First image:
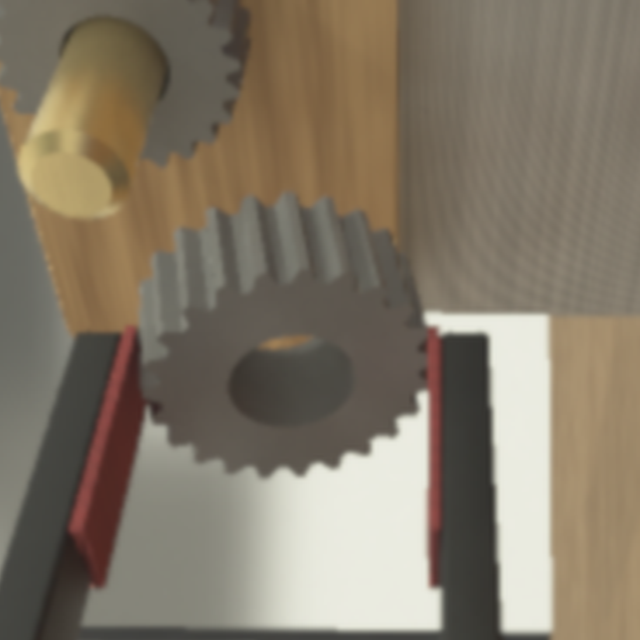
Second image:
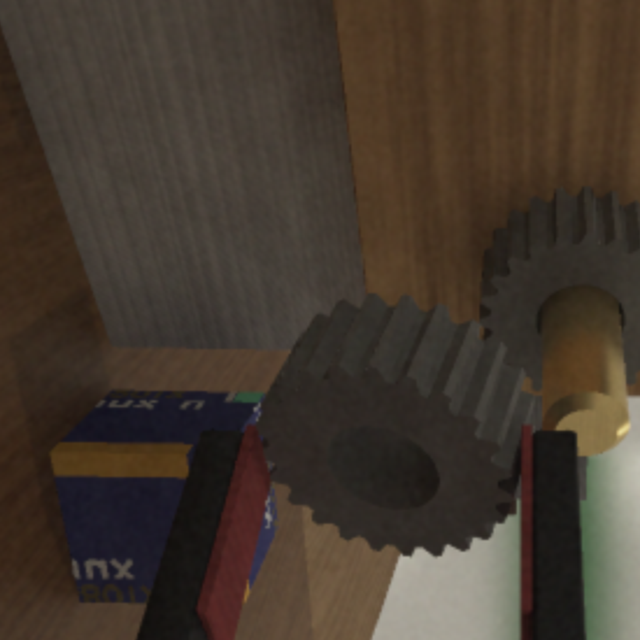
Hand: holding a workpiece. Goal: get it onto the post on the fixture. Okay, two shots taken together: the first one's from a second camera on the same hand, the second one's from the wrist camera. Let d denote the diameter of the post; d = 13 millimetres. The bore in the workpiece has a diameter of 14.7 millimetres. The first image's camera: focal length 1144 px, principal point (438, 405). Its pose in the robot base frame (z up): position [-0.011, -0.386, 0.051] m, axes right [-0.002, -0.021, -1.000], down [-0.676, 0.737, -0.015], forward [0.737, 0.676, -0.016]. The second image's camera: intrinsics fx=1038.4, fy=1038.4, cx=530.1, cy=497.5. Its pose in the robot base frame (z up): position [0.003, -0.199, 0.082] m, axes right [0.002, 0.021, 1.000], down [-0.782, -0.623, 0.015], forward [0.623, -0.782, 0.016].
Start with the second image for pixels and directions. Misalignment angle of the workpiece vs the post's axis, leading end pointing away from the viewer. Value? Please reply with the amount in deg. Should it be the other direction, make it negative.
-1
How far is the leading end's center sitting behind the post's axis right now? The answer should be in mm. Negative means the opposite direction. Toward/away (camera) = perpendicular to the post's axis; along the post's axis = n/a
-12
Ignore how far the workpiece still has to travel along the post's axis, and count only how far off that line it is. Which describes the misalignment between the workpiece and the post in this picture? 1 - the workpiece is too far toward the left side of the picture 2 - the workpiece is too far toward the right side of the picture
1
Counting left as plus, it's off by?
24 mm
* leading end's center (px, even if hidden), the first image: (279, 304)
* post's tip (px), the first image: (71, 185)
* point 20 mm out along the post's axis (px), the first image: (30, 297)
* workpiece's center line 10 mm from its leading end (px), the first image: (288, 360)
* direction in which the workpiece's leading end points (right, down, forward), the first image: [-0.21, -0.71, 0.67]
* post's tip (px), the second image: (586, 433)
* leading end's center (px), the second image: (413, 397)
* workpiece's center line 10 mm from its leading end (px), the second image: (391, 448)
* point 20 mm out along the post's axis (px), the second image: (592, 536)
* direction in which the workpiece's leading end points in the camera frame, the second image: [0.21, -0.72, 0.66]
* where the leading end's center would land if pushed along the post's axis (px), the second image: (417, 364)
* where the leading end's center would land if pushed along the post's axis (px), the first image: (284, 269)
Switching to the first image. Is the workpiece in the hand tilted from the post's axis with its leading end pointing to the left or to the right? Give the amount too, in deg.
left, 11 degrees
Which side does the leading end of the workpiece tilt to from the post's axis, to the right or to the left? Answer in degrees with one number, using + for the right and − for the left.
-11
